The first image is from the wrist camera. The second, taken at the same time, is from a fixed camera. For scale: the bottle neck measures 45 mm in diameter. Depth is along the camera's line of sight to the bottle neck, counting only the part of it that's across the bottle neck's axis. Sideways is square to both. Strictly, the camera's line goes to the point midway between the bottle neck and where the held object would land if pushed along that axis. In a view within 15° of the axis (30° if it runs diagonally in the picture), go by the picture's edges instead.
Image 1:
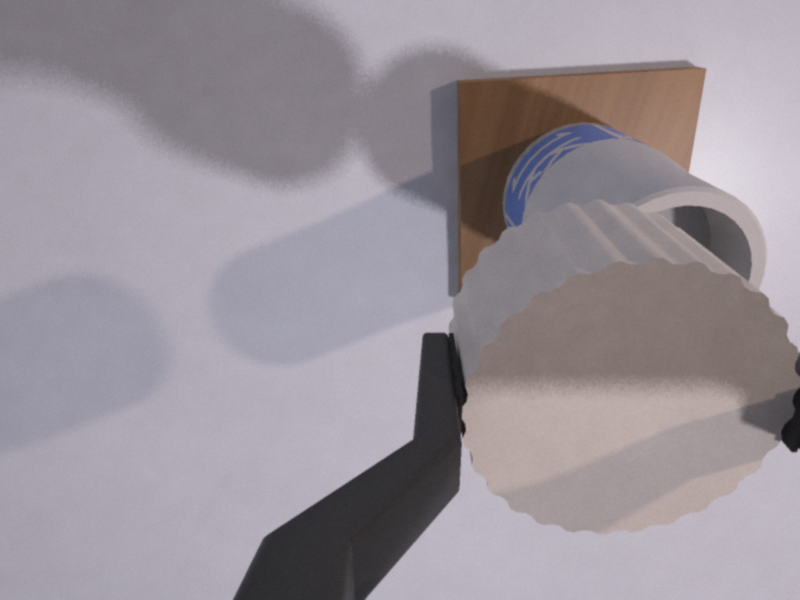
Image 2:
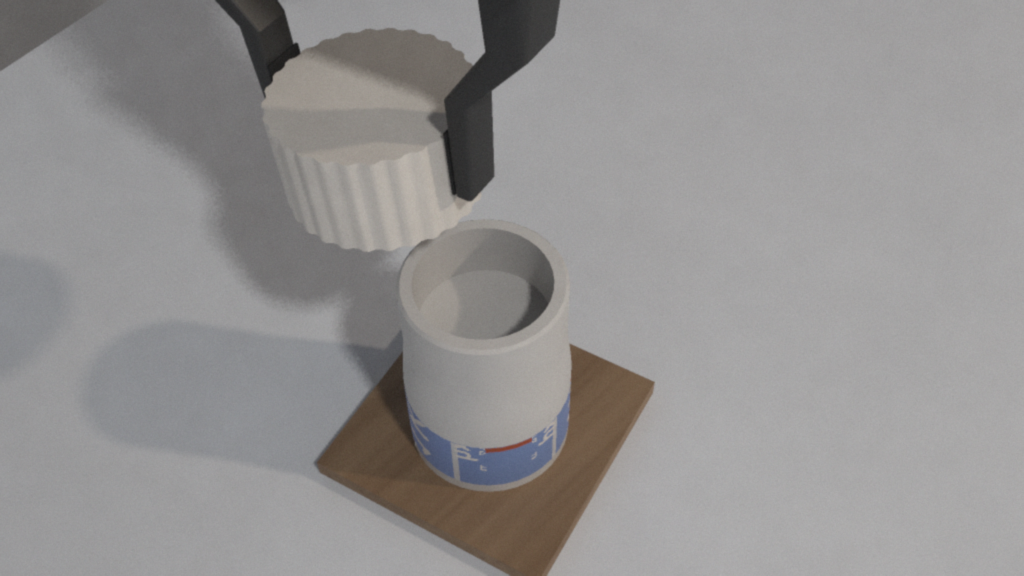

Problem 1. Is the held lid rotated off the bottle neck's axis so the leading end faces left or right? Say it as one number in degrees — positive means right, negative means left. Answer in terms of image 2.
+3

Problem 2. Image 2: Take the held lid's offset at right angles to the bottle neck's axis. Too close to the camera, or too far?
Too far.

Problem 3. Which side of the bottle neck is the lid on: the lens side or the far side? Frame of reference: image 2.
the far side

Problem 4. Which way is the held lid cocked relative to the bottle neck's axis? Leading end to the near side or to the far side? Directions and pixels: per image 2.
Near side

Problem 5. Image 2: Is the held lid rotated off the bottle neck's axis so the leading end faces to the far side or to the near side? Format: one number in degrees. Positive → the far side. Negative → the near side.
-3
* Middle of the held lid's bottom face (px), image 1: (579, 327)
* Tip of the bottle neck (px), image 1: (671, 283)
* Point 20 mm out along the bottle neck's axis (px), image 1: (719, 325)
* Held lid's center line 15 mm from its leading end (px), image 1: (602, 368)
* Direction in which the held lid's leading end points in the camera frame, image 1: [0.00, -0.44, 0.90]
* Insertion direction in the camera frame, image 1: [-0.07, -0.44, 0.89]
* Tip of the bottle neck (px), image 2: (482, 281)
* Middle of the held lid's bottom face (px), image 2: (387, 178)
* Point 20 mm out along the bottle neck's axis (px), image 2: (480, 230)
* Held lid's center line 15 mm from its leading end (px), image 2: (377, 133)
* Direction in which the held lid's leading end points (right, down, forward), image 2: [0.06, 0.66, 0.75]
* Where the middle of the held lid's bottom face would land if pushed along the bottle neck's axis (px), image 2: (395, 233)
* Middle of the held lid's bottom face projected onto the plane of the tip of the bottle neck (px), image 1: (548, 281)

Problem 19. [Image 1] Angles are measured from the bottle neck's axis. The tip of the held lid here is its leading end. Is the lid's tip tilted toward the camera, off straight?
No.

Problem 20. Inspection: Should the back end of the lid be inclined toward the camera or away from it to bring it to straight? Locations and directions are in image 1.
The back end should be inclined 3° away from the camera.

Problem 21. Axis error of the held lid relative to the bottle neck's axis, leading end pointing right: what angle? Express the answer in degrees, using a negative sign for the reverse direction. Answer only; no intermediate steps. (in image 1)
+2

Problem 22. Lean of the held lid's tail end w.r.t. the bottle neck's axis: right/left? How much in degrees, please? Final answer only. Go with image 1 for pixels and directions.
2° left

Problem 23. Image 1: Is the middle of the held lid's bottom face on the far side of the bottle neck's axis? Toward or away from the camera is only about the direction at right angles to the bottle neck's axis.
No

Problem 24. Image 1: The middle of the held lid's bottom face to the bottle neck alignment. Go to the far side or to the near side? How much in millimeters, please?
21.2 mm to the far side
